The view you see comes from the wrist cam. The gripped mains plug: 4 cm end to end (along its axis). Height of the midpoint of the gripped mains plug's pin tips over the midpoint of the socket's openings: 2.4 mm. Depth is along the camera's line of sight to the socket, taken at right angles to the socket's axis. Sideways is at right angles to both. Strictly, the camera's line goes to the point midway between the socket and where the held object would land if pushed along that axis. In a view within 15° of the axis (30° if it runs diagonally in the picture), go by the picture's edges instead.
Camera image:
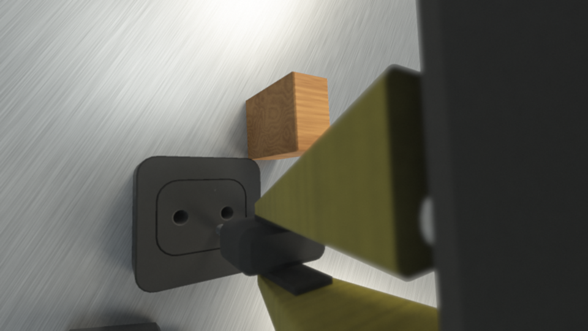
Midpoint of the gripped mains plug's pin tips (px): (241, 226)
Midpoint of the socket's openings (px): (205, 215)
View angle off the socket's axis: 17.0°
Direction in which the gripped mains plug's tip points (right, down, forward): [-0.53, 0.05, 0.84]
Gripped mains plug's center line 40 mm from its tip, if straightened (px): (292, 243)
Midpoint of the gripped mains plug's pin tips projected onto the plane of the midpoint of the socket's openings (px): (239, 225)
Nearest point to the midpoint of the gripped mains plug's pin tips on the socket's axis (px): (206, 215)
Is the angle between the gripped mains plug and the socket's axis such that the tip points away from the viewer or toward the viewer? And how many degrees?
Away, 0.7°
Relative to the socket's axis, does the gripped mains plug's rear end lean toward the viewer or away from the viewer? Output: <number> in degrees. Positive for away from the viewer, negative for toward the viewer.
-0.7
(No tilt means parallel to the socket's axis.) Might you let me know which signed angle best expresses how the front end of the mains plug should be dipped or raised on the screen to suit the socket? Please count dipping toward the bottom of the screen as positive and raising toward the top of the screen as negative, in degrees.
+1.7°
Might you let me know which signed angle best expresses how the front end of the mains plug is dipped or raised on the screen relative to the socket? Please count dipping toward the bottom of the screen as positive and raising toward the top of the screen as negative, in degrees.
-1.7°
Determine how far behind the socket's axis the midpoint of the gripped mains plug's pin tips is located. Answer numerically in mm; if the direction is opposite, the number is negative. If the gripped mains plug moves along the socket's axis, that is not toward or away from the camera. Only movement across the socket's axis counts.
16.3
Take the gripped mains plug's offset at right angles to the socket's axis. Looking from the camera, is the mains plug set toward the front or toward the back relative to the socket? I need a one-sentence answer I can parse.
It is set toward the back.
